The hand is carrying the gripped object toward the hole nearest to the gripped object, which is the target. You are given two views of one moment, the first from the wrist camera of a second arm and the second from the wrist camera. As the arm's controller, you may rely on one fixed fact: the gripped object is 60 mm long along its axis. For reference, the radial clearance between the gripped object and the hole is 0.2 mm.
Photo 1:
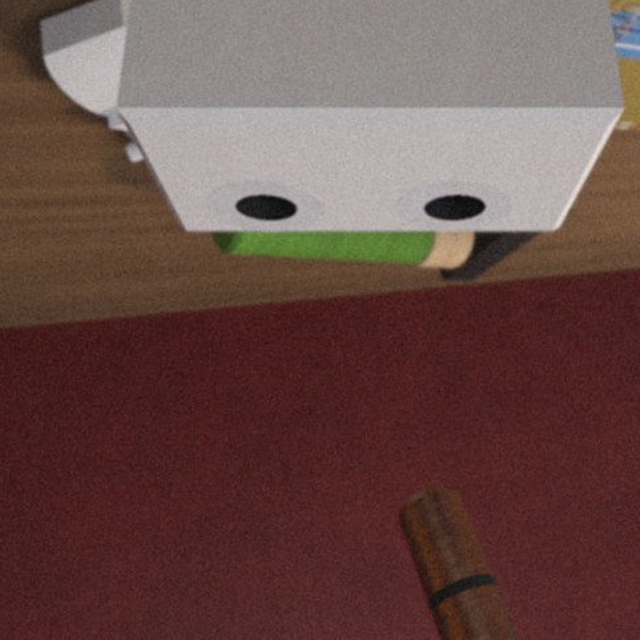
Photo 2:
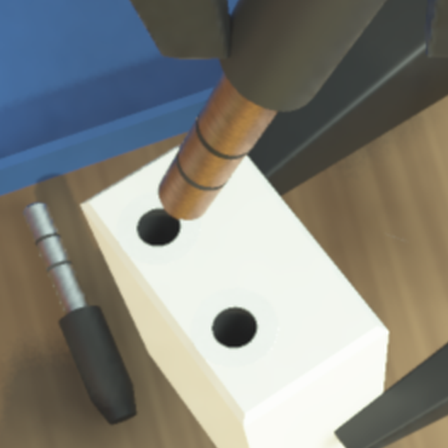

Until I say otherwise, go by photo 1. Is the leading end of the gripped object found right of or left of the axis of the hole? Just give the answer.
left
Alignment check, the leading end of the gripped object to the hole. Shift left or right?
right
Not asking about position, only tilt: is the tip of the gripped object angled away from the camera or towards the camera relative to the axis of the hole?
away
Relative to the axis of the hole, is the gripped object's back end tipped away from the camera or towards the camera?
towards
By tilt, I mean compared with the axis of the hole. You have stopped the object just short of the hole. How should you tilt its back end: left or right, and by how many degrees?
Left, 19°
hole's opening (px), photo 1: (454, 207)
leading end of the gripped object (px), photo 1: (425, 498)
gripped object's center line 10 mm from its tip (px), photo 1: (464, 601)
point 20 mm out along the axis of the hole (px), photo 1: (462, 388)
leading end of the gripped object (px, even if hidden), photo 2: (181, 199)
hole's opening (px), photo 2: (234, 327)
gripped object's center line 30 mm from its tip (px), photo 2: (270, 60)
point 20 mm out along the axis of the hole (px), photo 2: (218, 261)
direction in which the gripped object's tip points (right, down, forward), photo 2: [-0.41, 0.20, 0.89]
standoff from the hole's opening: 30.5 mm
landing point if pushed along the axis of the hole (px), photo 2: (213, 311)
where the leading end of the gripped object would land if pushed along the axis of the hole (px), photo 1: (418, 211)
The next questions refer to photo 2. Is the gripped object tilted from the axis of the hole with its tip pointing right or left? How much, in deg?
left, 23 degrees
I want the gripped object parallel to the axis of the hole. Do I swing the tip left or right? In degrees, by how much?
right, 23 degrees
